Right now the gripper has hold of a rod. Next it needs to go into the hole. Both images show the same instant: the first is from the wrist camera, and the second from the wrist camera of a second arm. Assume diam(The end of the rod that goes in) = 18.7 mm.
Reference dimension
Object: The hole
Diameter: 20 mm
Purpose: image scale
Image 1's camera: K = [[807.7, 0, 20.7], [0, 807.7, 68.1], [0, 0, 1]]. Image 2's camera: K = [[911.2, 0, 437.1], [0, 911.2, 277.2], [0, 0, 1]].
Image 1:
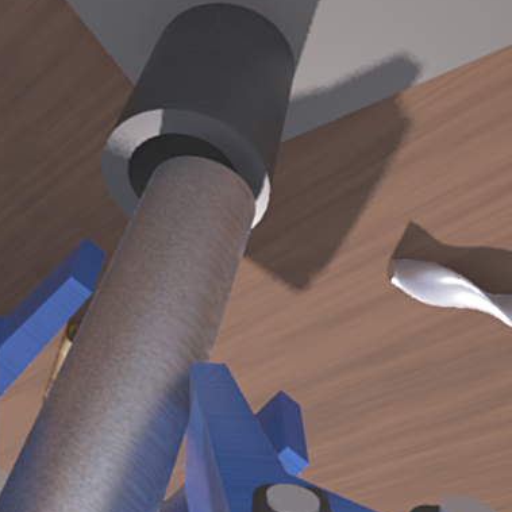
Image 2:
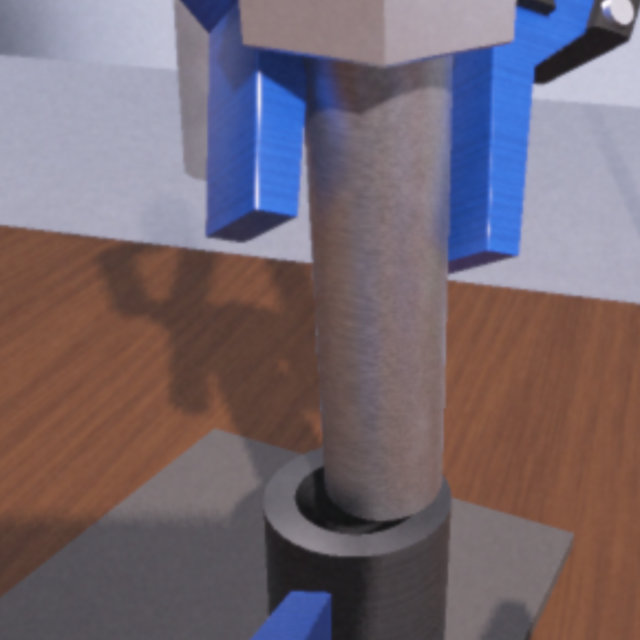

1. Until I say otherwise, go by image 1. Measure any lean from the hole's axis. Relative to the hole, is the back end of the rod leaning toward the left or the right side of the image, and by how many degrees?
Toward the left side, 3 degrees
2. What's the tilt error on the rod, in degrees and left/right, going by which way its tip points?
3° right
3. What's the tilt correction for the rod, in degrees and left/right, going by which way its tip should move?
3° left
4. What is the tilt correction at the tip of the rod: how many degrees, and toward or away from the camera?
7° away from the camera
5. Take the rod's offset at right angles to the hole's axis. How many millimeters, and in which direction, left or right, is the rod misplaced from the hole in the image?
4.1 mm, right
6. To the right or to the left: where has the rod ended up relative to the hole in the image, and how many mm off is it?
To the right, 4.1 mm
